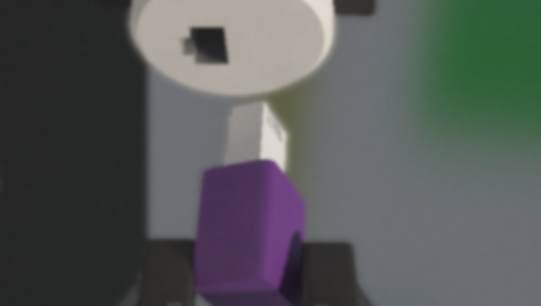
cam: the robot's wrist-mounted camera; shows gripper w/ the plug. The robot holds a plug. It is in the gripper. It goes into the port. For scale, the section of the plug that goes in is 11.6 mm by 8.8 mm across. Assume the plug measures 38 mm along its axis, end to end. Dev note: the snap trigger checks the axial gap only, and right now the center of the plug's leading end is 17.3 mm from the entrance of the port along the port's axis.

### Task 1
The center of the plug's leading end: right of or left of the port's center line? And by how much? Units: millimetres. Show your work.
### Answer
Tip at (259, 119), port at (209, 46)
Gap along the axis ≈ 17.3 mm
Pushed straight in, it lands at (262, 50)
Its miss has a component of 53.7 px right
Scale that way ≈ 4.84 px/mm
Offset = 53.7 / 4.84 = 11.1 mm
Answer: Right, 11.1 mm
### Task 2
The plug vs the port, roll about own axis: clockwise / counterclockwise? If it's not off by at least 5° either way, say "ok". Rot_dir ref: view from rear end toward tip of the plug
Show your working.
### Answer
Across its tip, its midline runs from (239, 123) to (280, 115)
Matched to the port, that would run from (237, 119) to (282, 119)
So it's rolled about 20° counterclockwise
Answer: Counterclockwise
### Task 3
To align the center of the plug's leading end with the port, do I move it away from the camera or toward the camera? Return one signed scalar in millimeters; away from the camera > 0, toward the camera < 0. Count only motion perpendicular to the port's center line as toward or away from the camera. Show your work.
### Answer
Tip at (259, 119), port at (209, 46)
Gap along the axis ≈ 17.3 mm
Pushed straight in, it lands at (262, 50)
Its miss has a component of 0.7 px away from the camera
Scale that way ≈ 3.07 px/mm
Offset = 0.7 / 3.07 = 0.2 mm
Answer: -0.2
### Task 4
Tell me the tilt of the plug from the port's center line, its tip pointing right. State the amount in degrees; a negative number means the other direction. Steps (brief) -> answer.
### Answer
Tip at (259, 119)
30 mm back along its center line: (250, 260)
If it were straight, that would be at (254, 260)
The difference has a component of 3.4 px left
At about 5.7 px/mm, that's 3.4 / 5.7 = 0.6 mm
Its rear end leans asin(0.6 / 30) = 1° that way, so its tip points right
Answer: 1
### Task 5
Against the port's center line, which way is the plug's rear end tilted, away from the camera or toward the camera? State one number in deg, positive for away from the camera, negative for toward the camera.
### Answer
0
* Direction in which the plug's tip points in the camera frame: [0.05, -0.82, 0.57]
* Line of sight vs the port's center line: 51°
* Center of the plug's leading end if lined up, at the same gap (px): (203, 115)
